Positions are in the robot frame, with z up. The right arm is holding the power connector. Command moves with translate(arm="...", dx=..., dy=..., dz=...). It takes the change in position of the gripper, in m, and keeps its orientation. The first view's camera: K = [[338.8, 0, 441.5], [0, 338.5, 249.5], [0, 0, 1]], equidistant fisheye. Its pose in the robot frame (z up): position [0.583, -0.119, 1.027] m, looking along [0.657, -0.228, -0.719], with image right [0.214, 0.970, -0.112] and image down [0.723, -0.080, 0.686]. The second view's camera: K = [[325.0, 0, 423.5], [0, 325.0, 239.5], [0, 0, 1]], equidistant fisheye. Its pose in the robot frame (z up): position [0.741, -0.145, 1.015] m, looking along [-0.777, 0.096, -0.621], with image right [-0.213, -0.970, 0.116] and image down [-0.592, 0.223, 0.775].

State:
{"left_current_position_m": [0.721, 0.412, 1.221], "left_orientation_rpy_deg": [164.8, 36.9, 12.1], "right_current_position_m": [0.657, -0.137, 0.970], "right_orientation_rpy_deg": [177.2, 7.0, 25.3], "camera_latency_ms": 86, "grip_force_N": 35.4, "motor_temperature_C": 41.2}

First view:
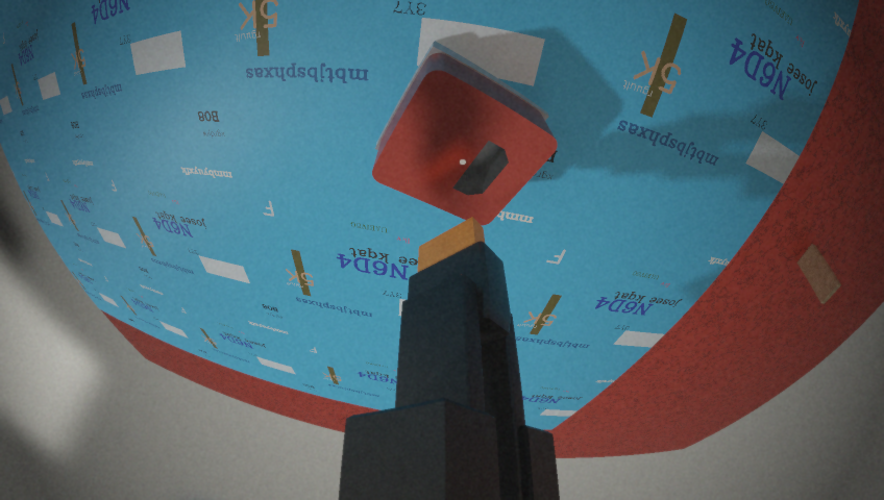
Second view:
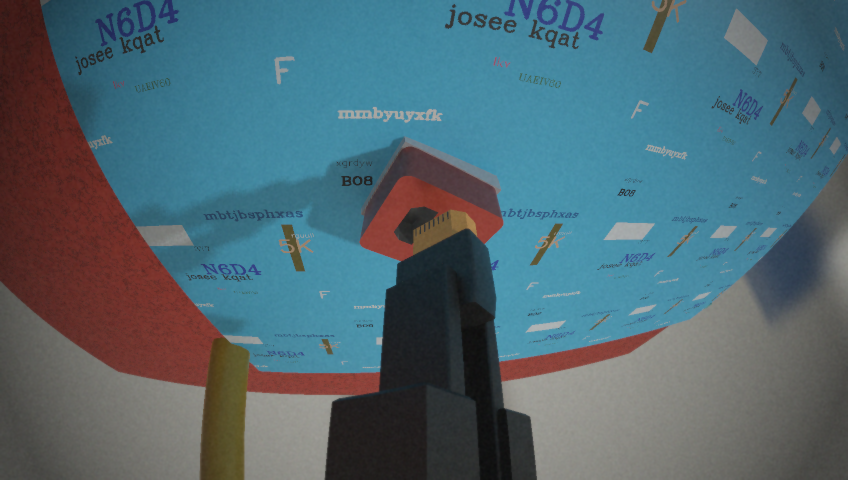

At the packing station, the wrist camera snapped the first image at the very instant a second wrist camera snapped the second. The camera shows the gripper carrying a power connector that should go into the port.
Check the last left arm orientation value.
[164.8, 36.9, 12.1]
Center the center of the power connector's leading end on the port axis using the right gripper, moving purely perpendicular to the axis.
translate(arm="right", dx=-0.013, dy=0.013, dz=0.000)
